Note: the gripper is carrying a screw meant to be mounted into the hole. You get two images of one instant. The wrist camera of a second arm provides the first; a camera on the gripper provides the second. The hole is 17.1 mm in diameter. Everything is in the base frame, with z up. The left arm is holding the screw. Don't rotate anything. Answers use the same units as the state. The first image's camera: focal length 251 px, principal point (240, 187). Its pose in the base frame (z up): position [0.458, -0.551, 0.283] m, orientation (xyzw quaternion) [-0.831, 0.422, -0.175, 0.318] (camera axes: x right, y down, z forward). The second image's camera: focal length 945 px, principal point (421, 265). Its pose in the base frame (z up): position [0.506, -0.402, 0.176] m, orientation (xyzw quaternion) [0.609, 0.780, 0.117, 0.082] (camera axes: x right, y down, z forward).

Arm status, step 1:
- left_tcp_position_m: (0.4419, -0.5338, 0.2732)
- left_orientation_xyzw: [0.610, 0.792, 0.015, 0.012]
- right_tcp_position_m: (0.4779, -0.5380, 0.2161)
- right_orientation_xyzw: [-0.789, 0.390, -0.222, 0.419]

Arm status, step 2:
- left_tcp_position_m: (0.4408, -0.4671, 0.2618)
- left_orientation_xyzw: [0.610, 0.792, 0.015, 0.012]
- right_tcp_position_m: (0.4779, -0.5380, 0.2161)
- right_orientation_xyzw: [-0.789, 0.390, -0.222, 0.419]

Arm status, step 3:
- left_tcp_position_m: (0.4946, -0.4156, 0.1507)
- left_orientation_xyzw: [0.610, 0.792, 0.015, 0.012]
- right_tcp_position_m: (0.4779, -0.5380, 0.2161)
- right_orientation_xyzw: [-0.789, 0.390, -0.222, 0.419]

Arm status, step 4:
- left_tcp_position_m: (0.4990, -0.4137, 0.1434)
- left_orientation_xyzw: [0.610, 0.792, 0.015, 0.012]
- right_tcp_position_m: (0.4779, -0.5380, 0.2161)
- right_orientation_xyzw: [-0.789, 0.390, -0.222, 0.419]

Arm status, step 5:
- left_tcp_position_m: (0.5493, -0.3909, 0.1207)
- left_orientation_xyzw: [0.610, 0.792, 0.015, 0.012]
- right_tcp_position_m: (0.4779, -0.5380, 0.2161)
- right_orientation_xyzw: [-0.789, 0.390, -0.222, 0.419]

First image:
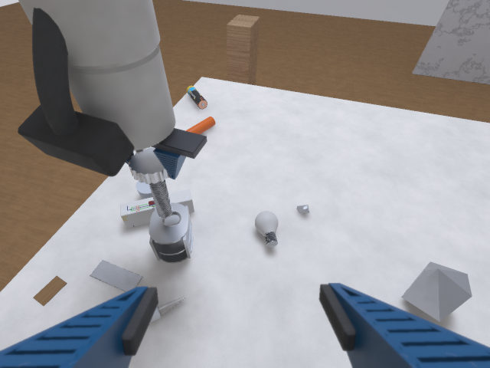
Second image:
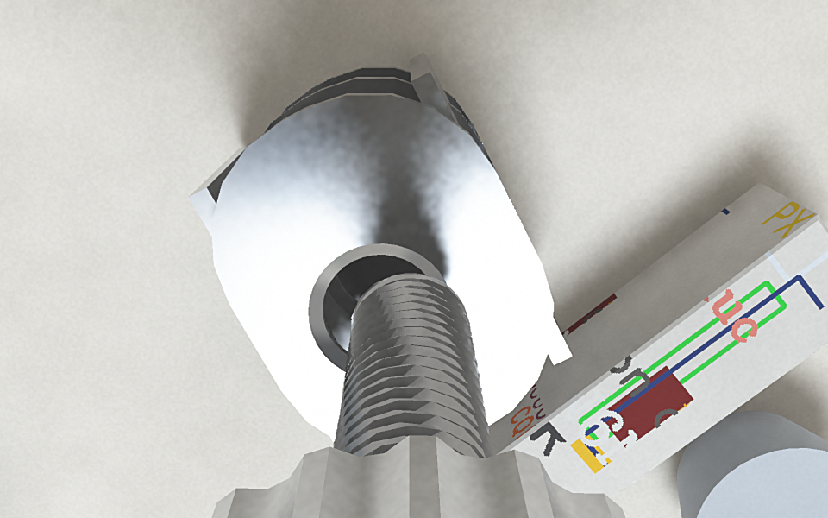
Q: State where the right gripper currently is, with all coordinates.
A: (0.4779, -0.5380, 0.2161)
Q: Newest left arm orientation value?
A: [0.610, 0.792, 0.015, 0.012]
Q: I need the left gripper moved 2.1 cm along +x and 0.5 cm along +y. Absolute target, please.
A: (0.5703, -0.3859, 0.1207)
